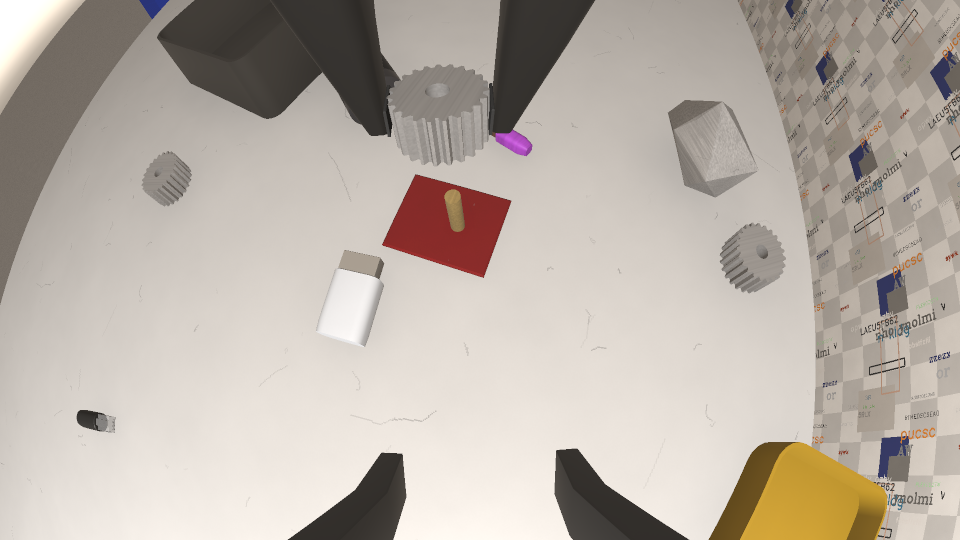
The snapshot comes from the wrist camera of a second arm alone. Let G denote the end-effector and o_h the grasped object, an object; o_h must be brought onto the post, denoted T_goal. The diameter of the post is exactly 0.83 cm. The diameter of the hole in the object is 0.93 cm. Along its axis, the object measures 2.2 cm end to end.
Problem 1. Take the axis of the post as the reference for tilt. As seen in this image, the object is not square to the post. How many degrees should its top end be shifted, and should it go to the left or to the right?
2 degrees, to the left
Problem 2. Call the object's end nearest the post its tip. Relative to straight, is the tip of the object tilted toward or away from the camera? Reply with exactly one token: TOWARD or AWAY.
TOWARD
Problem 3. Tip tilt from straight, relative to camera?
10° toward the camera.
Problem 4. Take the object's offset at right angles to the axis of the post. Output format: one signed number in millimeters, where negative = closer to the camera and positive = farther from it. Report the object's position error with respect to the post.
2.5
